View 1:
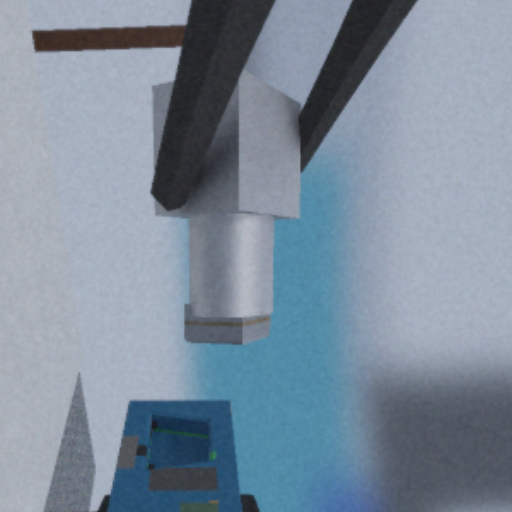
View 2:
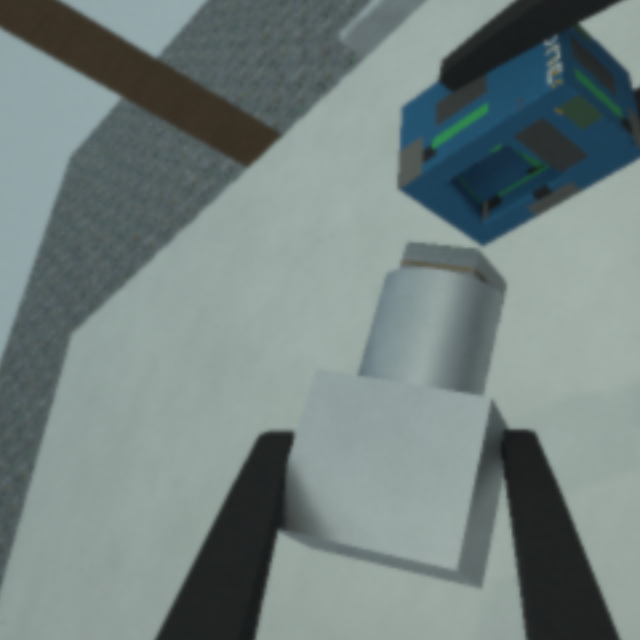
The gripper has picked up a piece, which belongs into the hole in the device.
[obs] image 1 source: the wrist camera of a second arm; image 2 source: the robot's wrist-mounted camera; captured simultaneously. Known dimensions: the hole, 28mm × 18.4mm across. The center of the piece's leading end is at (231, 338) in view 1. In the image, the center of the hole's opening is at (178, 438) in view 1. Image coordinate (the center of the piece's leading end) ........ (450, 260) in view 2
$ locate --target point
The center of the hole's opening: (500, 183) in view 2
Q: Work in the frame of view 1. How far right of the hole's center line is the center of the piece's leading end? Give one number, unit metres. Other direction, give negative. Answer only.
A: 0.0153
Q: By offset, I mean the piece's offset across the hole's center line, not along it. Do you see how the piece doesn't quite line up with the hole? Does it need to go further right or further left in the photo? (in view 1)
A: It needs to go further left.
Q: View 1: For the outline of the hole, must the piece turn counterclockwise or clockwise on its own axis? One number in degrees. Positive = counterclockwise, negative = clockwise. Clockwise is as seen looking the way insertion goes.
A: 32
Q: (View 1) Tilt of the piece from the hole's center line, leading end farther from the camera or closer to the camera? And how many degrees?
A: 18° closer
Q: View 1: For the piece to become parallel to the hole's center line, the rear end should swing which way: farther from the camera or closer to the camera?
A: closer
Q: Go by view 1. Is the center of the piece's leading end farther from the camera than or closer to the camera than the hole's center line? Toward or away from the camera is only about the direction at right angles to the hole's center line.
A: farther
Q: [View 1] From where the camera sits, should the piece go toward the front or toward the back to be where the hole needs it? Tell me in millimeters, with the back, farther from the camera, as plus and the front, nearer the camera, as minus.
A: -3.4 mm
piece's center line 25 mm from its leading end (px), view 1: (231, 248)
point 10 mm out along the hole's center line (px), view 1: (177, 410)
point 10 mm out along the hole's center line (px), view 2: (501, 213)
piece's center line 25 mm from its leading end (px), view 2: (425, 364)
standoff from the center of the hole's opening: 0.0318 m
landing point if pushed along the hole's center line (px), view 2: (450, 159)
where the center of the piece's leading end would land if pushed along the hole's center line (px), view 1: (229, 431)
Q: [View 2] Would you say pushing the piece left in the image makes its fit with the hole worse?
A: Yes
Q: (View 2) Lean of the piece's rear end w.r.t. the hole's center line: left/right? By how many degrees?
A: 13° left
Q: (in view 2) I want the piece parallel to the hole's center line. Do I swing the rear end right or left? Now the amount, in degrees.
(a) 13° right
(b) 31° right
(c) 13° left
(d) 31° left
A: a
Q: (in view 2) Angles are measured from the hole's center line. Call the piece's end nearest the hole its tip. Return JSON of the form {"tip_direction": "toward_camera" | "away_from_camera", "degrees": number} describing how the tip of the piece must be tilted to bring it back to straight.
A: {"tip_direction": "away_from_camera", "degrees": 12}
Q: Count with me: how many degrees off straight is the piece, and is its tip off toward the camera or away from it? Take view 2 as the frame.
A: 12 degrees, toward the camera.
